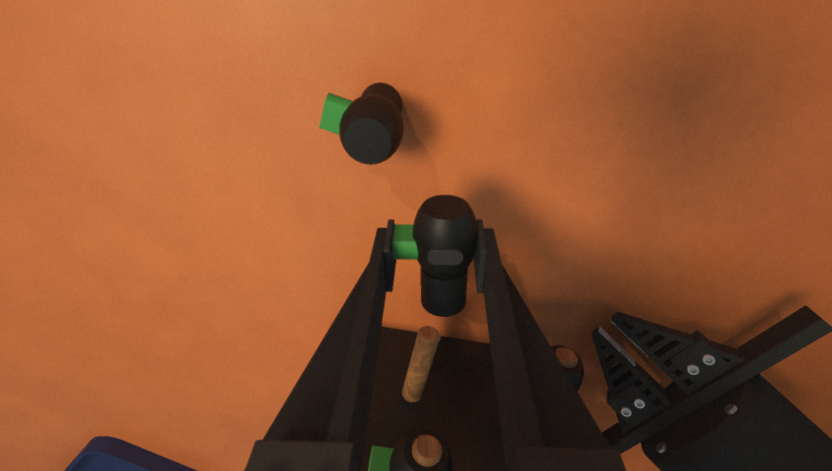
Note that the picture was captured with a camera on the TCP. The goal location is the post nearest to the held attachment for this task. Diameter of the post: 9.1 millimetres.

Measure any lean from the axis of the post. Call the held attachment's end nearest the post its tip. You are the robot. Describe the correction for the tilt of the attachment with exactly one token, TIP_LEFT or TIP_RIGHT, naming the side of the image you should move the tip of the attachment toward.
TIP_LEFT

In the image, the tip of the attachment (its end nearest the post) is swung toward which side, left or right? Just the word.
right

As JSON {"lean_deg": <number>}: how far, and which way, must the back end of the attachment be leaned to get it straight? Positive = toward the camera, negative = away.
{"lean_deg": -4}

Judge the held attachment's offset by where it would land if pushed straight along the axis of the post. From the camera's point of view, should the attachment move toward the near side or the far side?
Toward the far side.

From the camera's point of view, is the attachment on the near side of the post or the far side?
The near side.
